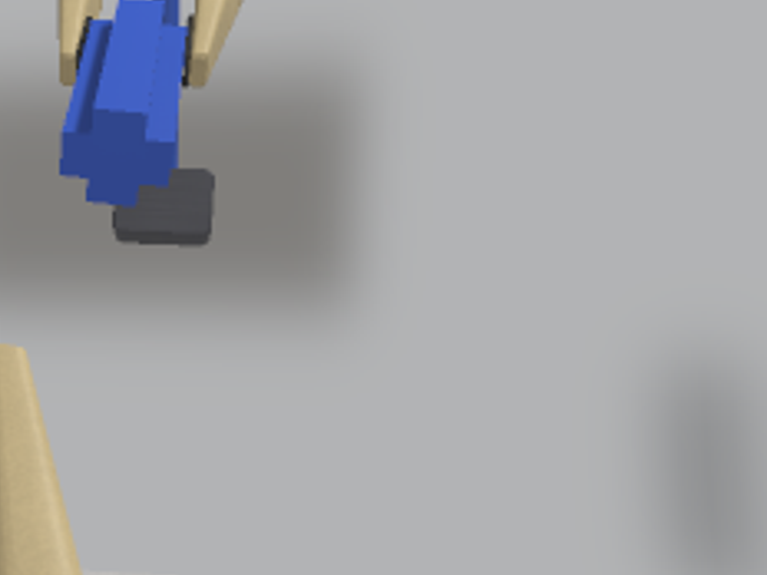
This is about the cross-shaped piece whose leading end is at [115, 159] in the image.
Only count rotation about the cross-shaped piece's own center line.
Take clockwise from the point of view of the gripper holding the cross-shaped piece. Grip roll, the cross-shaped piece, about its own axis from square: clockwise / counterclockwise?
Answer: Counterclockwise
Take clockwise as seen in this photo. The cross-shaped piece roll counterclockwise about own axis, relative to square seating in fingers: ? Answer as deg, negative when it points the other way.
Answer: -5
